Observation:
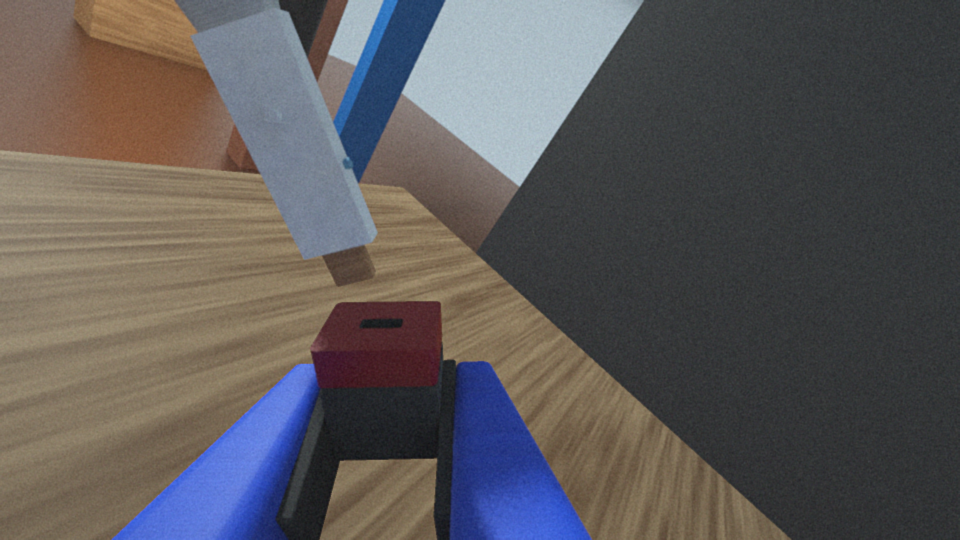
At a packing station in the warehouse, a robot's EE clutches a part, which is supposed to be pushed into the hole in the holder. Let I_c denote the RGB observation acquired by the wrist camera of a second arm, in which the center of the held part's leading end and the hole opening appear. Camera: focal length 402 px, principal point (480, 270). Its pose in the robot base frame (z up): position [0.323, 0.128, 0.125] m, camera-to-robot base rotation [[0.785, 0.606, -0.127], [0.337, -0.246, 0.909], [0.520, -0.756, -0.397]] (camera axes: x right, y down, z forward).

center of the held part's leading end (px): (356, 279)
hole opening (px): (381, 323)
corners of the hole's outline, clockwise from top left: (362, 318), (403, 318), (401, 328), (357, 328)
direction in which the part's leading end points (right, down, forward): [0.26, 0.86, 0.43]
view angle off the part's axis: 69°
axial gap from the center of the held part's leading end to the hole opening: 8.0 mm
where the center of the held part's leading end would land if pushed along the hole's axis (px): (363, 324)
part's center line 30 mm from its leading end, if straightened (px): (325, 59)
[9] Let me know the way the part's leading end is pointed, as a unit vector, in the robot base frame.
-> [0.67, 0.27, -0.69]
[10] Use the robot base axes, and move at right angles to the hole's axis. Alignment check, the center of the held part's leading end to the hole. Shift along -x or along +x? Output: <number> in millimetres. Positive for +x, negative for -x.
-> 2.2
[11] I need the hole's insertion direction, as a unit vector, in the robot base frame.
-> [0.50, 0.16, -0.85]
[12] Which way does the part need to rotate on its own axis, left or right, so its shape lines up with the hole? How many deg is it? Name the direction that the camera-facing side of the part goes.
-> right, 1°
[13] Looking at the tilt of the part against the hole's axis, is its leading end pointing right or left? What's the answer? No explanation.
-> right
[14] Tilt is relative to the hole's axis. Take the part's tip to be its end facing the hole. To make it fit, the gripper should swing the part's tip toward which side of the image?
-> Left
